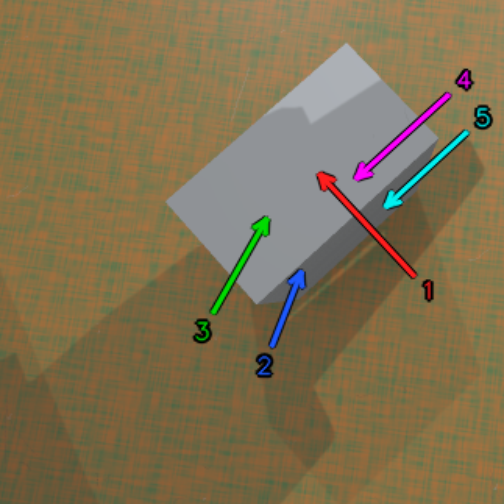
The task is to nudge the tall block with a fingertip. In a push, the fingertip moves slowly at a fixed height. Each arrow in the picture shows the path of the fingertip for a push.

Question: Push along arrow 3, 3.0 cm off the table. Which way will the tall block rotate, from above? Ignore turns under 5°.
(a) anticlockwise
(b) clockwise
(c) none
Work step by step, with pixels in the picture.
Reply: The push goes from (213, 312) to (266, 219).
In the picture, it goes mostly up.
The center of mass is at (318, 194). Projected to the push's height, it's at (320, 198).
The push's line passes left of the center of mass.
Pushing up, left of the center of mass, turns it clockwise.
Answer: b
